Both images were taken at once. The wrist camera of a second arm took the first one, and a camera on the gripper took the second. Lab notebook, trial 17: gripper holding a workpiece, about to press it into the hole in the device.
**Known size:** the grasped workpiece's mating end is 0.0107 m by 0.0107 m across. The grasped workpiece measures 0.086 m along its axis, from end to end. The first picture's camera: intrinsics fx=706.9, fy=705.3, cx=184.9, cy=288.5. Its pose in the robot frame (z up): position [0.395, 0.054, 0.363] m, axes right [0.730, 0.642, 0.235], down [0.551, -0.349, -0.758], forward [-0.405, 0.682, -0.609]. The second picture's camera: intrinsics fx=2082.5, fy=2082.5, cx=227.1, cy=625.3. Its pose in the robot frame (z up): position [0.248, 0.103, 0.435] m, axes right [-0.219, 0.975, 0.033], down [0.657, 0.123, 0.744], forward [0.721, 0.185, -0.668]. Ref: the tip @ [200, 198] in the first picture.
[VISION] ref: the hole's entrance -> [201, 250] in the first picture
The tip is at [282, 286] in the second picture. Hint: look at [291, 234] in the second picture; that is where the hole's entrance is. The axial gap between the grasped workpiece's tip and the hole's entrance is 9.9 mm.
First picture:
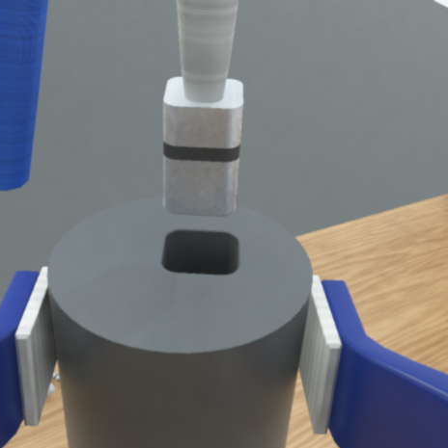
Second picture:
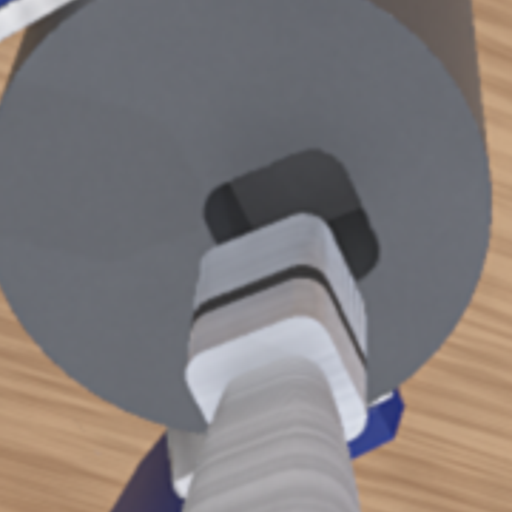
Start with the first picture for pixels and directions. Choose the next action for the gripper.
It's lined up and straight, so push it straight in.
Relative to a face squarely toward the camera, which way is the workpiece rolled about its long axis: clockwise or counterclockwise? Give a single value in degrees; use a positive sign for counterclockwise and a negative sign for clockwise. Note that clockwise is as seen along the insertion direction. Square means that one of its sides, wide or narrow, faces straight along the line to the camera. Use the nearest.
-1
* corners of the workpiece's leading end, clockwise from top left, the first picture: [169, 180], [233, 184], [233, 217], [164, 213]
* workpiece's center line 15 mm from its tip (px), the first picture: [203, 104]
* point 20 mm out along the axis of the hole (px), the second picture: [283, 355]
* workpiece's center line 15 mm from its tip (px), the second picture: [277, 384]
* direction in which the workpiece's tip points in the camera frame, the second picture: [0.05, -0.59, 0.80]
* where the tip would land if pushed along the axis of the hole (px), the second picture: [286, 230]
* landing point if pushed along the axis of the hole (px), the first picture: [198, 251]
